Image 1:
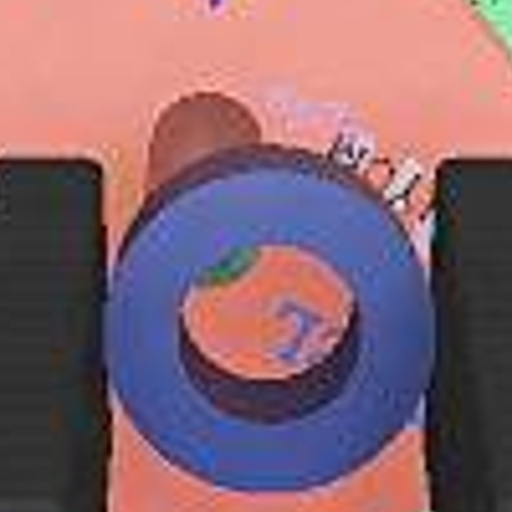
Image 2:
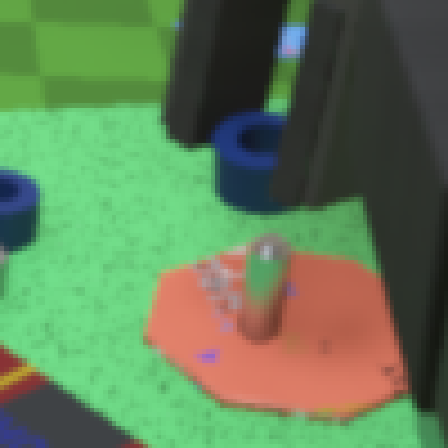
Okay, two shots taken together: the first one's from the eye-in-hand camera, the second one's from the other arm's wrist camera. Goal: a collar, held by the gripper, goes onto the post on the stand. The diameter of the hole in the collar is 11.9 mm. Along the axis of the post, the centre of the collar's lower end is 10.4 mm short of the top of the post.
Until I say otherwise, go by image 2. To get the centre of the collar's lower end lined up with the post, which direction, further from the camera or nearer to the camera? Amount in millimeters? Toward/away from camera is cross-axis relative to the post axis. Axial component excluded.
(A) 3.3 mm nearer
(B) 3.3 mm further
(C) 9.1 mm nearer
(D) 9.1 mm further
A
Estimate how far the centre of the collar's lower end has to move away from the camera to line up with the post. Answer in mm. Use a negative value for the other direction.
-3.3
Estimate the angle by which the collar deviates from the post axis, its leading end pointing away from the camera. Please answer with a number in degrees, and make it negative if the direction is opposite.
6
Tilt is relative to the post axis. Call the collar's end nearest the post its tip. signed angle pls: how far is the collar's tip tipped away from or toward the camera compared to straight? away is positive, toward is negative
+6°
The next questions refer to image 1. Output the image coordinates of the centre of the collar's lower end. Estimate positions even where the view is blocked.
[266, 296]
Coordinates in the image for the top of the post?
[202, 239]
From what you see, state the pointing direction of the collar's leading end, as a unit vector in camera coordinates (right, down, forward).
[-0.01, -0.22, 0.98]
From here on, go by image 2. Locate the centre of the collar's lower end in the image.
[264, 187]
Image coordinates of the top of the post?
[272, 240]
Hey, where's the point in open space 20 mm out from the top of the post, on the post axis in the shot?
[285, 155]
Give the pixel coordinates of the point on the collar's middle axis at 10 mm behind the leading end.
[265, 146]
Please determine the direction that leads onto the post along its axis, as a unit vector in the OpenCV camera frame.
[-0.08, 0.91, 0.41]
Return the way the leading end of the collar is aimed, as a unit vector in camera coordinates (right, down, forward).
[0.04, 0.87, 0.49]
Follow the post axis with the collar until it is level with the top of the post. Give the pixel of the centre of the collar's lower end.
[258, 230]
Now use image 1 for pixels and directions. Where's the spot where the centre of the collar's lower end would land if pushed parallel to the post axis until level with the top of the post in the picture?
[265, 245]
